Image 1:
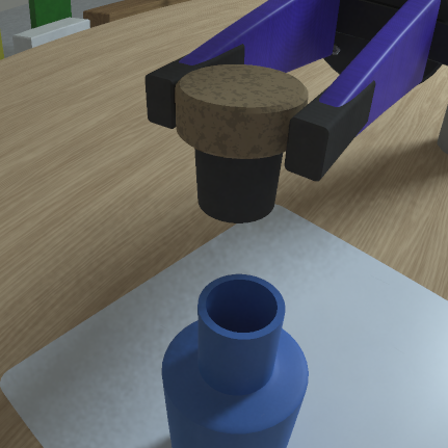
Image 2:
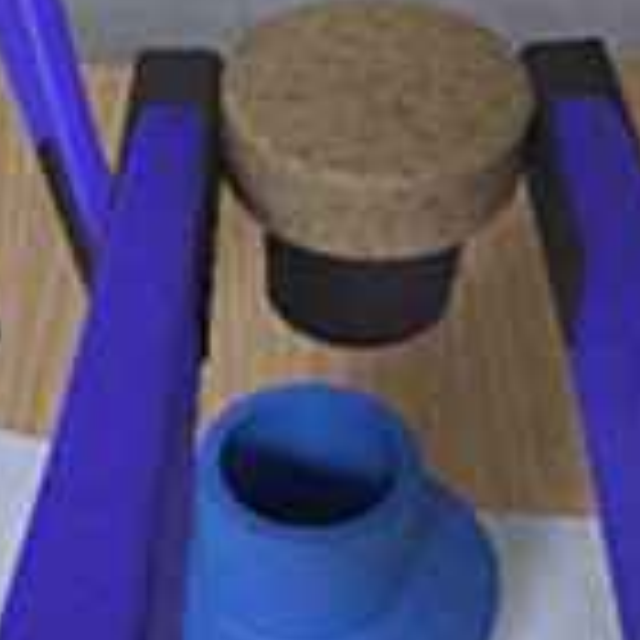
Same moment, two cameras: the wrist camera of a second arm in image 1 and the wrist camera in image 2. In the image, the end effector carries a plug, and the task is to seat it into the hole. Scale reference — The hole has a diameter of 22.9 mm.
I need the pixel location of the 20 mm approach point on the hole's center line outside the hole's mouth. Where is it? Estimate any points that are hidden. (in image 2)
(314, 377)

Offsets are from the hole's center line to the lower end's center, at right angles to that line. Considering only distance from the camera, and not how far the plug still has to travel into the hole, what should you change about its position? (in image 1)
Move it closer to the camera

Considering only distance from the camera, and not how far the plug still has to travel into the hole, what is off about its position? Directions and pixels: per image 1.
It is too far from the camera

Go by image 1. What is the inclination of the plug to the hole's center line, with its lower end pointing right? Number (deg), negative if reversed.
1

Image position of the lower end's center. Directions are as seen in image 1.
(236, 200)

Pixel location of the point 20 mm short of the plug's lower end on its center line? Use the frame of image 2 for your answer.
(370, 166)

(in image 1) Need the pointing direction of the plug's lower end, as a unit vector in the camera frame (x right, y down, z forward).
[-0.04, 0.77, 0.64]

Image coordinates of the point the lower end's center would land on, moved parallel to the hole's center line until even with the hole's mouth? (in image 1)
(229, 299)

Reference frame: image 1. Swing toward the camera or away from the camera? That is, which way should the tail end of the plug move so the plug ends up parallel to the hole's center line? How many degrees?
0°

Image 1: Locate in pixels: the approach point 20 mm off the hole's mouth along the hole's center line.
(246, 258)

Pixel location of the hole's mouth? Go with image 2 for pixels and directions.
(309, 460)

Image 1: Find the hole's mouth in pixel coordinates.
(241, 304)

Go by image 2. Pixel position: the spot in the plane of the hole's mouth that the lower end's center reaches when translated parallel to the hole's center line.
(345, 459)

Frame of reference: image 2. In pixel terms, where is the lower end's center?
(358, 283)
